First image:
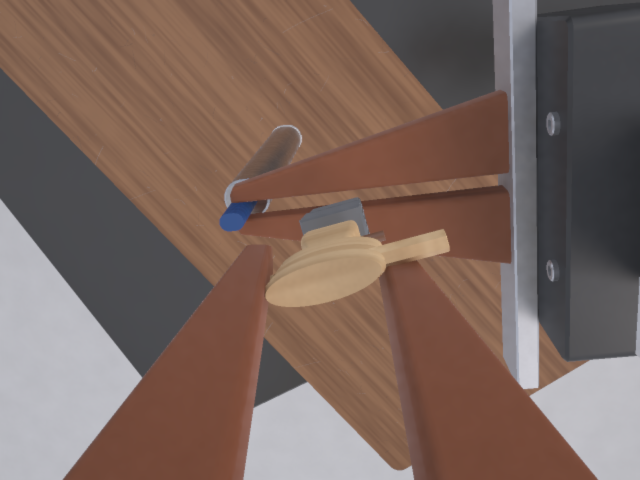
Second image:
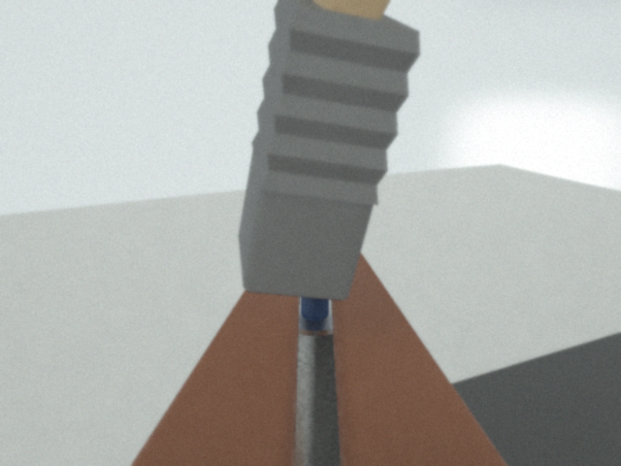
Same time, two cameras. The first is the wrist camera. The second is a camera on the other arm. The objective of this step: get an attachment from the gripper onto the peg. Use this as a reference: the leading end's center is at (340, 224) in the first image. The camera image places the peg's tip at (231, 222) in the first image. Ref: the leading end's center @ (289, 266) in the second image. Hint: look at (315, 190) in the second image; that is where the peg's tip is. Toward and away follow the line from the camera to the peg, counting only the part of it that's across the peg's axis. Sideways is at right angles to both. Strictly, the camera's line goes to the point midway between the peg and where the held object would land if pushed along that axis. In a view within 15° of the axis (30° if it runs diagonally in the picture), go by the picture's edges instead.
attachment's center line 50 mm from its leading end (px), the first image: (330, 259)
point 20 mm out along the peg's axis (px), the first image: (213, 250)
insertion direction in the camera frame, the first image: [0.06, -0.35, 0.94]
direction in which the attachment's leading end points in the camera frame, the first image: [0.07, -0.15, 0.99]
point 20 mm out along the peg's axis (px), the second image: (315, 52)
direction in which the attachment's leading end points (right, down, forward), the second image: [-0.20, 0.88, 0.43]
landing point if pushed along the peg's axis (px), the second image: (289, 277)
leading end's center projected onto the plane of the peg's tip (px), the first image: (340, 222)
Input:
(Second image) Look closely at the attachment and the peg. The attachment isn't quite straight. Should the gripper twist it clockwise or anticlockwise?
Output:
clockwise
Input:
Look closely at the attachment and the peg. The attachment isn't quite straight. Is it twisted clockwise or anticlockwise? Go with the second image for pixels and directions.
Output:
anticlockwise
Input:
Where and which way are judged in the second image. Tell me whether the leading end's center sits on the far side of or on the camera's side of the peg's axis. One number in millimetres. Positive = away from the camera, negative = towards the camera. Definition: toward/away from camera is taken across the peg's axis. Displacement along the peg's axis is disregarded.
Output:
-27.1
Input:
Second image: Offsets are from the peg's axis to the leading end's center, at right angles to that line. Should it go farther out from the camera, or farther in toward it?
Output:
Farther out from the camera, 27.1 mm.
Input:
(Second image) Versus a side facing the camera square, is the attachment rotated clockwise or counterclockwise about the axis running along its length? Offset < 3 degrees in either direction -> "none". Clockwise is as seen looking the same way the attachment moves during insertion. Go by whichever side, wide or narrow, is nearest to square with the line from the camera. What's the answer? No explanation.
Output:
counterclockwise
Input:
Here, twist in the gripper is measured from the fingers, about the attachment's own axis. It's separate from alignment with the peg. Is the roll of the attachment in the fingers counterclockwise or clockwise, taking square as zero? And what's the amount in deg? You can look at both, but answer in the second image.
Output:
counterclockwise, 15.5 degrees
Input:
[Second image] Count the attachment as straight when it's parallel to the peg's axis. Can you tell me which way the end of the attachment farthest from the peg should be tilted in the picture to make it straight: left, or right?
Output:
Left
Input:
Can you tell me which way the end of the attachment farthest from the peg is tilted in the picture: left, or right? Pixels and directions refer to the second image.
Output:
Right
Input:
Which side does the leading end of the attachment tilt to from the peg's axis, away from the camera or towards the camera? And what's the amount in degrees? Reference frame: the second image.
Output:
away, 1.3 degrees
